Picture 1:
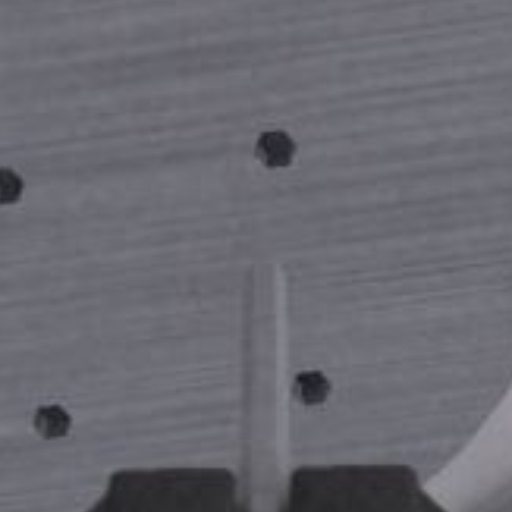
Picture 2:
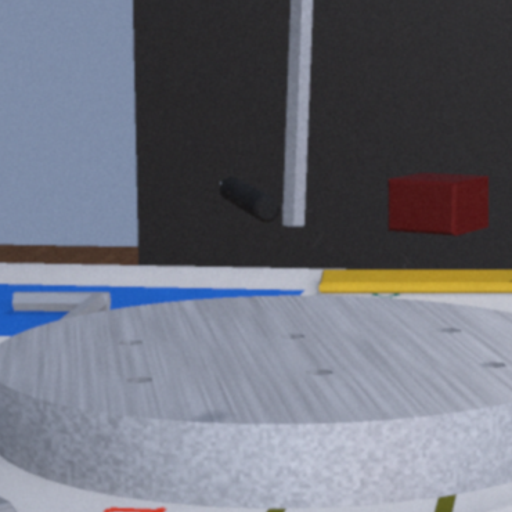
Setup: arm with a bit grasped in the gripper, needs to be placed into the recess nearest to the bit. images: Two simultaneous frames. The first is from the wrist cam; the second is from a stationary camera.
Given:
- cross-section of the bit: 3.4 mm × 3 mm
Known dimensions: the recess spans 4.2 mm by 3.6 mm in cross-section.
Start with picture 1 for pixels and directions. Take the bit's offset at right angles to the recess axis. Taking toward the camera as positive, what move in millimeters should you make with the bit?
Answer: 3.4 mm
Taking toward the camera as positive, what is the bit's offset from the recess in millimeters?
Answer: -3.4 mm
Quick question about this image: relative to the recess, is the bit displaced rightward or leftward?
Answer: It's displaced leftward.
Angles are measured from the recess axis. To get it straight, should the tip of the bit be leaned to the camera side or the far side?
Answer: Lean it 3° to the camera side.
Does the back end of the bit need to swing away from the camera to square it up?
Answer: Yes
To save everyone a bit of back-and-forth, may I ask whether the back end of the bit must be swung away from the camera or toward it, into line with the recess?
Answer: Away
